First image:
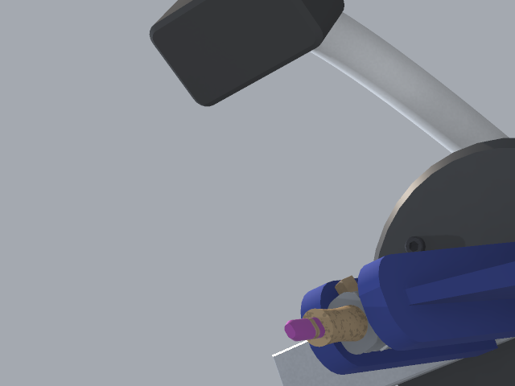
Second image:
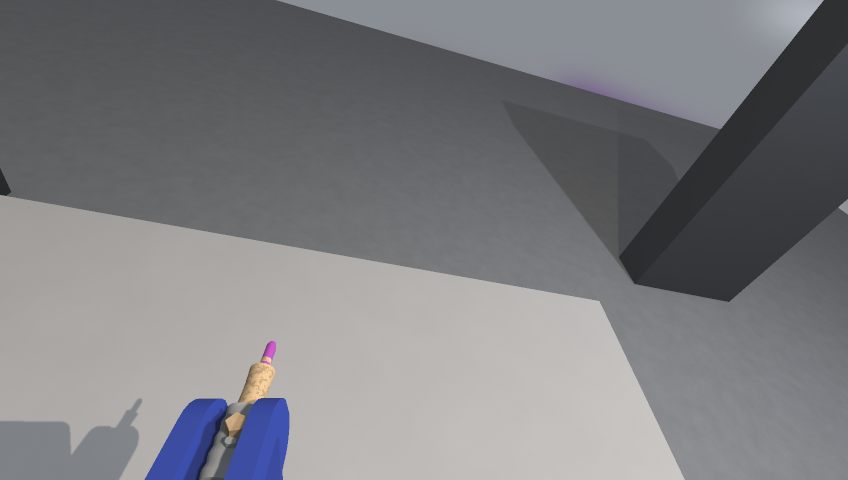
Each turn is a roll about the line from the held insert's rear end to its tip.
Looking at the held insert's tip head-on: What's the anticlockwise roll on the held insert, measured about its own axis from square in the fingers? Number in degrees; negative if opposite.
13

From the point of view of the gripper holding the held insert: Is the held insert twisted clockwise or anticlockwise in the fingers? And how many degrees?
13° clockwise

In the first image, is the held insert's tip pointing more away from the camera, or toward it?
toward

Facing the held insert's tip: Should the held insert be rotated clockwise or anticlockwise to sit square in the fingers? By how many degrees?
13° clockwise

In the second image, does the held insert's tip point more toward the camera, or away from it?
away
